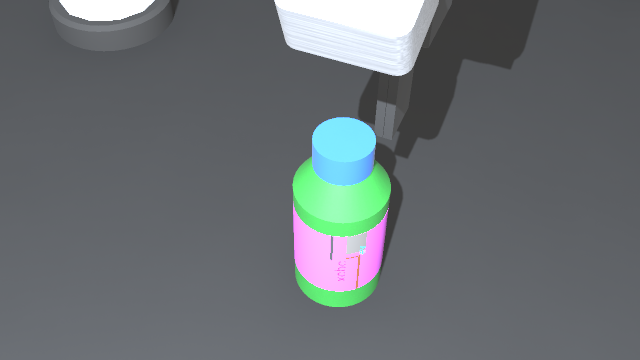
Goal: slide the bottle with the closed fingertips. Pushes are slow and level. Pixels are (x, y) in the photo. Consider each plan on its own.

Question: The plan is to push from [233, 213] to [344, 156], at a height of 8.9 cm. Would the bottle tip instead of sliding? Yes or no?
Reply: Yes

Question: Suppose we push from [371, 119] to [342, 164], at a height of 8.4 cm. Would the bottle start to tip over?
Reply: Yes
